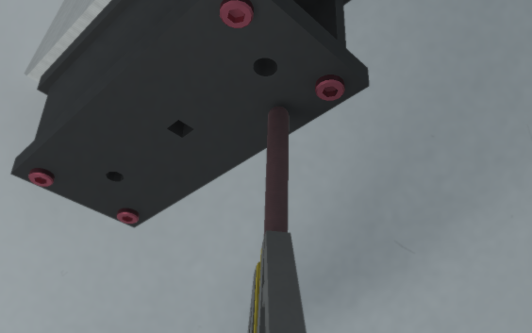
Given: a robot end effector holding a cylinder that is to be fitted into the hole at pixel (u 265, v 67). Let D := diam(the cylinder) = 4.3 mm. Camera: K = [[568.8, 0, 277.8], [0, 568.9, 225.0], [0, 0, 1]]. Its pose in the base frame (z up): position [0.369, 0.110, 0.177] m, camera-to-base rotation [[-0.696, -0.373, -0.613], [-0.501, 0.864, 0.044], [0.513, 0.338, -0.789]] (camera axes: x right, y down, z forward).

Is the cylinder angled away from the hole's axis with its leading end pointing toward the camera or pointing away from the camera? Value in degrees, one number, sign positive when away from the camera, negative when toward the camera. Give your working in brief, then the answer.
Leading end at (278,108)
20 mm back along its center line: (276,190)
If it were straight, that would be at (276,189)
The difference has a component of 0.6 px away from the camera
At about 2.98 px/mm, that's 0.6 / 2.98 = 0.2 mm
Its rear end leans asin(0.2 / 20) = 1° that way, so its leading end points toward the camera
So: -1
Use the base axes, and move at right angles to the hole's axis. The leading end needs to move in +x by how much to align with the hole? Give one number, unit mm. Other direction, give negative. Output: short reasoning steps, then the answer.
Move right ≈ -2.9 mm, along [-0.72, -0.48, 0.51]
Move away from the camera ≈ -11.2 mm, along [-0.70, 0.49, -0.52]
x: -2.9 × -0.72 + -11.2 × -0.7 = 9.9 mm
So: 9.9
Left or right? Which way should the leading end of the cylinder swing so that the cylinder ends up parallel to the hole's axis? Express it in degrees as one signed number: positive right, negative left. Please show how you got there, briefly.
Leading end at (278,108)
20 mm back along its center line: (276,190)
If it were straight, that would be at (276,189)
The difference has a component of 0.1 px left
At about 5.31 px/mm, that's 0.1 / 5.31 = 0.0 mm
Its rear end leans asin(0.0 / 20) = 0° that way
So: 0
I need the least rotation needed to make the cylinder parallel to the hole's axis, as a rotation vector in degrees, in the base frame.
[0, 0, 0]
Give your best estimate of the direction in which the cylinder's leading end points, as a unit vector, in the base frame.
[0.01, -0.74, -0.68]
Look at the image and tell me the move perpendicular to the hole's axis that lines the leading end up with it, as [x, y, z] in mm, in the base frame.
[9.9, -4.1, 4.4]
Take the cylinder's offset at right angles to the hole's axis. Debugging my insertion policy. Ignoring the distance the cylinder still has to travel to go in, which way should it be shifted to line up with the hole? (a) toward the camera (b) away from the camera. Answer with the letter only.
a
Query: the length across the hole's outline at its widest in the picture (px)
25 px
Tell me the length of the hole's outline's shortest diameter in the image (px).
18 px
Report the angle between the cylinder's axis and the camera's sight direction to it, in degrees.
49°
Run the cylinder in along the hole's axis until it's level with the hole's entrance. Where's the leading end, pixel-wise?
(278,108)
